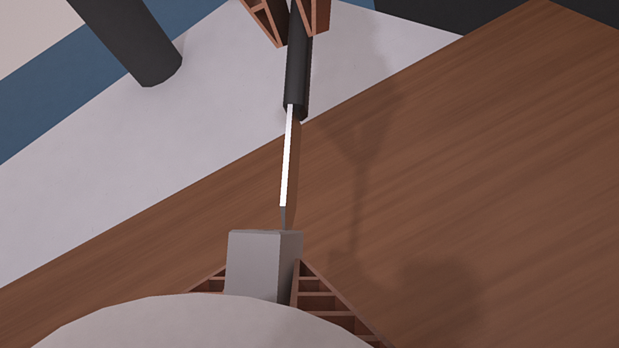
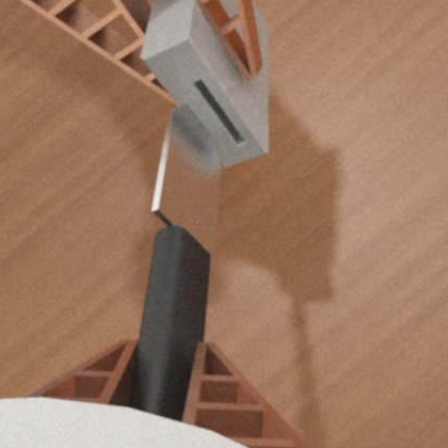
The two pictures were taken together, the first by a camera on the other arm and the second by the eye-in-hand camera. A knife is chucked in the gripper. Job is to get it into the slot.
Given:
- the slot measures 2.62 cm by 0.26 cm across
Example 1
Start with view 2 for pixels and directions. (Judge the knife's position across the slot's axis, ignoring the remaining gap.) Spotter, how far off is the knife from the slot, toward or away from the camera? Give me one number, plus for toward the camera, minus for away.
-3.0 mm

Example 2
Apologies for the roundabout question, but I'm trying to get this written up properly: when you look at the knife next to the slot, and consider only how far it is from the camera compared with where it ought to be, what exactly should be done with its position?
Move it closer to the camera

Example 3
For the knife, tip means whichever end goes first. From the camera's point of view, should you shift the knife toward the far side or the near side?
The near side

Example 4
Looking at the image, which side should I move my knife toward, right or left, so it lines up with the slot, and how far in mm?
Right, 6.0 mm

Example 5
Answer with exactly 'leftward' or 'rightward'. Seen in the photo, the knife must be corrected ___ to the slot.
rightward

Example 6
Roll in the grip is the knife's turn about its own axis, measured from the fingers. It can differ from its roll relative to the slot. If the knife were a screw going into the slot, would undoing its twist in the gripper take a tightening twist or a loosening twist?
It would take a tightening twist of 30 degrees.
